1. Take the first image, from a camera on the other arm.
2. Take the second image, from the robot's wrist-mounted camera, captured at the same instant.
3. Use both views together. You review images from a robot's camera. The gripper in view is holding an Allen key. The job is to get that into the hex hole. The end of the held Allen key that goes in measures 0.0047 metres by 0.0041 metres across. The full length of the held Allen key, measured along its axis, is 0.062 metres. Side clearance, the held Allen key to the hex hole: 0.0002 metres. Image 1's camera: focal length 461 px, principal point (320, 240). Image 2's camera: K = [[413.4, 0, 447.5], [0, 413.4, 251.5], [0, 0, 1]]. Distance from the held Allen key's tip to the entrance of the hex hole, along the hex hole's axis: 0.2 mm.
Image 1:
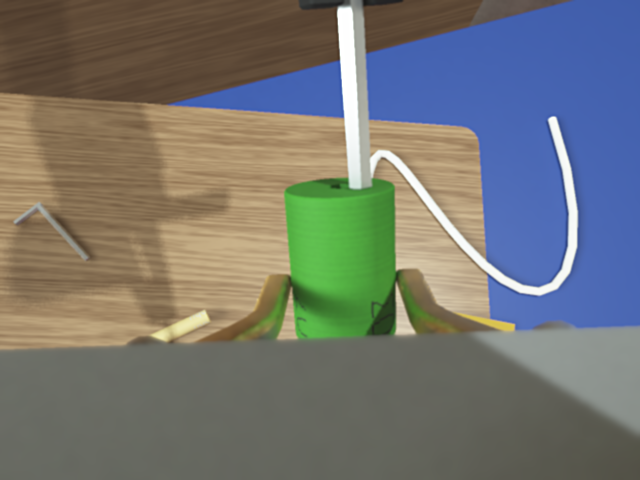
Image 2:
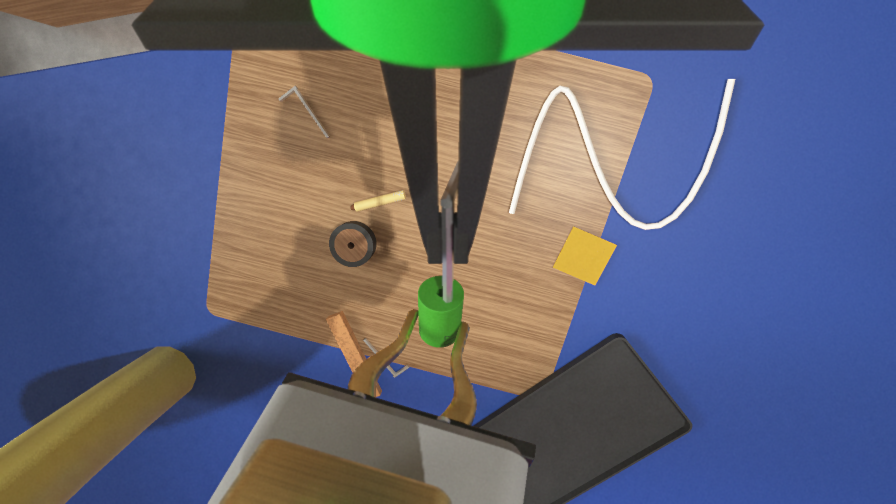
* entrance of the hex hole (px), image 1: (340, 186)
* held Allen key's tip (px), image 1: (360, 187)
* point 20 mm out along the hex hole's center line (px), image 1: (335, 77)
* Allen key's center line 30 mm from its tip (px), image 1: (350, 11)
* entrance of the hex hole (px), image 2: (441, 292)
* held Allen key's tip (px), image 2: (447, 299)
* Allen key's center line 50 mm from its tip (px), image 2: (447, 220)
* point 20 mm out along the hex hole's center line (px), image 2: (442, 263)
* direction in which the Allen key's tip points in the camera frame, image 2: [0.00, 0.66, 0.75]
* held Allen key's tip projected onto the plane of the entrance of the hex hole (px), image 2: (447, 299)
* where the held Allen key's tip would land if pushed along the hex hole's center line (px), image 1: (360, 188)
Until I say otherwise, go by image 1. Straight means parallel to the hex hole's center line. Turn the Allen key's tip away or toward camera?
toward
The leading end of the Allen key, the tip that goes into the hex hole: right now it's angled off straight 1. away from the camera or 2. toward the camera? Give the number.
1
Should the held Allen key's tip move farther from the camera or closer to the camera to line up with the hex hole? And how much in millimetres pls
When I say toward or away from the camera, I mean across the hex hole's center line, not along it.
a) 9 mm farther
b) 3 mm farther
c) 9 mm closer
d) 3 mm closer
b
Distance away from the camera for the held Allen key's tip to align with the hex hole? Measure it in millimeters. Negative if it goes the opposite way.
3
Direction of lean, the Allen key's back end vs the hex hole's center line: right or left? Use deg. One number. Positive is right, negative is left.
-1
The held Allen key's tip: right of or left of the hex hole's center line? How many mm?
right, 4 mm
